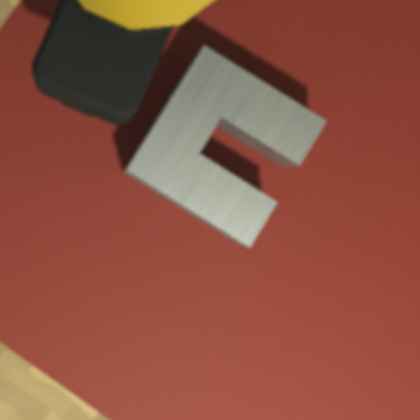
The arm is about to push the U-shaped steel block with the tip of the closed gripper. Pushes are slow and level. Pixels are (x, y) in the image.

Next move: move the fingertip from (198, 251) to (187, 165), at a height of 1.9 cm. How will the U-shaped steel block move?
It slides, and turns clockwise by about 15° (seen from above).
